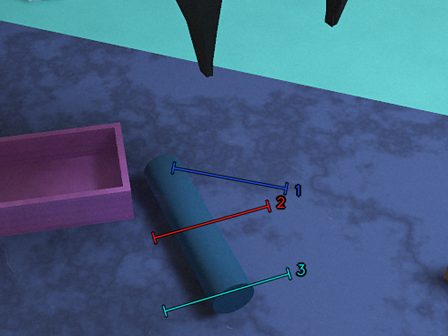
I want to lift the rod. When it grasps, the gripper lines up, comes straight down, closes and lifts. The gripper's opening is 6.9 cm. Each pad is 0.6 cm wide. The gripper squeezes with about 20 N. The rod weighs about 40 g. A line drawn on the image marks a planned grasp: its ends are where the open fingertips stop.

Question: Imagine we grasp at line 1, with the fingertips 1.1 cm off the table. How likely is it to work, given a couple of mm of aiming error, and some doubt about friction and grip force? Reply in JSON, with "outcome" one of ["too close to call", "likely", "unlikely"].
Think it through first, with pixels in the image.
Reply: Open fingertips: (173, 167) and (285, 188)
Way in: a finger hits the rod at (167, 156).
Answer: {"outcome": "unlikely"}
